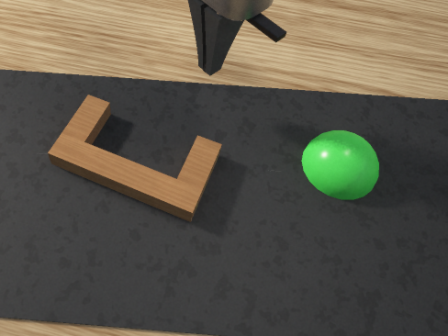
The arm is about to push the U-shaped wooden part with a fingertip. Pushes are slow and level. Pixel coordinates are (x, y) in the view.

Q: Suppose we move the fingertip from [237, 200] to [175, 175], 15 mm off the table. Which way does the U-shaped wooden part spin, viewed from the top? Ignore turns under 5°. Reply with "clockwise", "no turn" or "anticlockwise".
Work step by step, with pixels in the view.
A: In the view, it goes mostly left.
The center of mass is at [131, 162].
The push's line passes through the center of mass.
Pushing left, through the center of mass, slides it with almost no turn.
Answer: no turn
